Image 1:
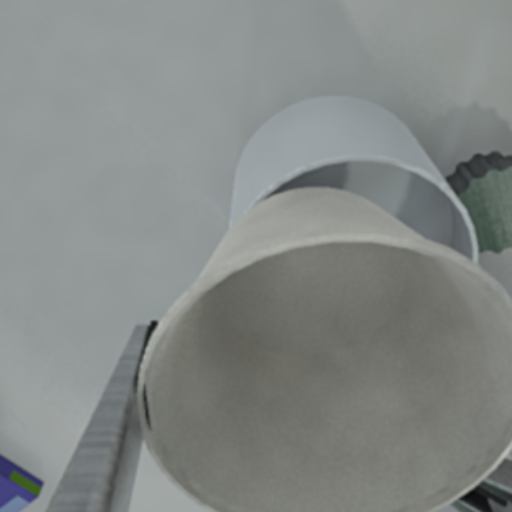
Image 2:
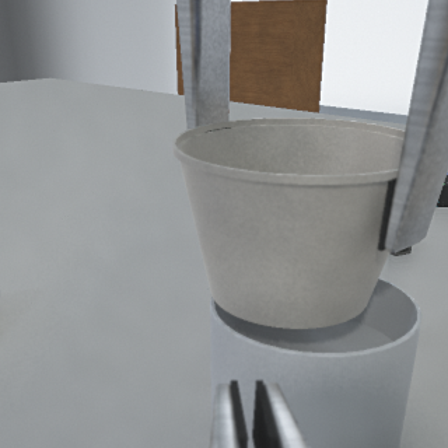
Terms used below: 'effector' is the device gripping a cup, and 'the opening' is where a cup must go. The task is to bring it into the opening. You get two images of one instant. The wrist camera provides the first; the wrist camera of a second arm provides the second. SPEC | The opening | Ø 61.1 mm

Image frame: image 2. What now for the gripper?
Move the cup 7.9 mm right and 6.2 mm closer to the camera. Then guide it straight in.
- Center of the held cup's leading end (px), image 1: (311, 278)
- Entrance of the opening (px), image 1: (350, 276)
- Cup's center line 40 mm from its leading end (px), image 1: (332, 385)
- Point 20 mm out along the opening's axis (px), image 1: (362, 322)
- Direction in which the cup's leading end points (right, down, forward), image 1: [-0.03, -0.49, 0.87]
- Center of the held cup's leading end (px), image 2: (288, 290)
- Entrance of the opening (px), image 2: (312, 302)
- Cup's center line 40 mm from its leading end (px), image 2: (298, 165)
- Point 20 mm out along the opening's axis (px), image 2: (317, 241)
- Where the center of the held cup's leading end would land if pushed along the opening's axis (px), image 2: (287, 293)
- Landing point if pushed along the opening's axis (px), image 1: (310, 277)

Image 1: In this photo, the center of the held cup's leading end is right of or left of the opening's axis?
Left

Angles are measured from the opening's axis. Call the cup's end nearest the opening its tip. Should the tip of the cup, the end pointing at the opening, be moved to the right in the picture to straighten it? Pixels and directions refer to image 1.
Yes

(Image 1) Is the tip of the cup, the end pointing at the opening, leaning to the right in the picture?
No
